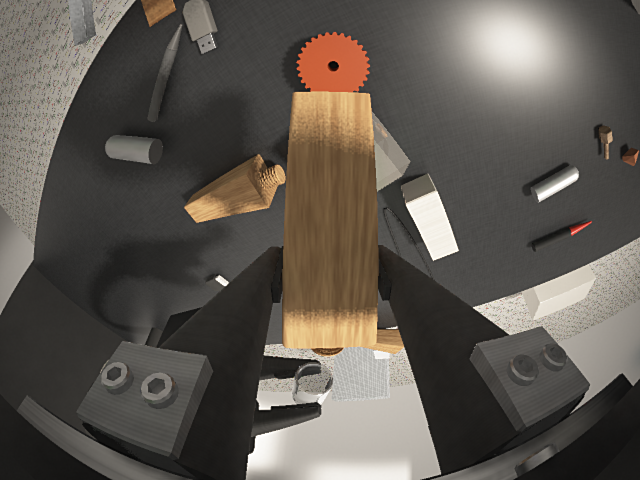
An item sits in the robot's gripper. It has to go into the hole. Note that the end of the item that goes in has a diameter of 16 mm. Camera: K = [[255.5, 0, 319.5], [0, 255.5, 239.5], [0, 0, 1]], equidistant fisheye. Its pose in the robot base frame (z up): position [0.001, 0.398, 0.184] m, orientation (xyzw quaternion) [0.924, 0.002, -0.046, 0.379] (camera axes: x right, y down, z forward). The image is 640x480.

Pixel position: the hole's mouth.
(314, 378)

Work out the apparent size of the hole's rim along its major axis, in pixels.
34 px

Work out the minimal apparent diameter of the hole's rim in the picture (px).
29 px

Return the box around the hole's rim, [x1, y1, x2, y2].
[297, 363, 331, 393]

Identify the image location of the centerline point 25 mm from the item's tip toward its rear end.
(328, 299)

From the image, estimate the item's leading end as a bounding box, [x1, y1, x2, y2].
[310, 333, 343, 356]

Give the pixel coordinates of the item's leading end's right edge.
(343, 347)

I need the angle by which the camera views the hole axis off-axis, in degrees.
26 degrees

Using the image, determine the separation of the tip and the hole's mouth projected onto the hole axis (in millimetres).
27.2 mm

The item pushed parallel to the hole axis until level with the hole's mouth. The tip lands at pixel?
(317, 370)

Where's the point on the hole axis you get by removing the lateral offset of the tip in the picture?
(324, 352)

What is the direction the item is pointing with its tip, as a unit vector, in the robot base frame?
[0.01, -0.93, 0.36]

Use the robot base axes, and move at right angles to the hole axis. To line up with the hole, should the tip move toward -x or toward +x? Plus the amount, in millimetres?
-x, 1.0 mm

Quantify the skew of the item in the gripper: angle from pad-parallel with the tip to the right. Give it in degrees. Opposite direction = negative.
0

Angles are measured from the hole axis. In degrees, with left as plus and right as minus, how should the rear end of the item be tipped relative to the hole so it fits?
-13°

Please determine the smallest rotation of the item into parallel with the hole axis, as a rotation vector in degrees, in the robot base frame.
[10, -4, -10]

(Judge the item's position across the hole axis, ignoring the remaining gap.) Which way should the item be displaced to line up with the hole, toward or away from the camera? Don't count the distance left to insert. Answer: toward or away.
toward

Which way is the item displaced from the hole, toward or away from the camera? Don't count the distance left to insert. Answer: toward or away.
away

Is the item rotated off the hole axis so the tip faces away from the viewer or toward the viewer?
toward

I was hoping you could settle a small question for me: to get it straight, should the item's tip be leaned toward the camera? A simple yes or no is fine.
No

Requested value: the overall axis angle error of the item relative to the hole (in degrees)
15 degrees
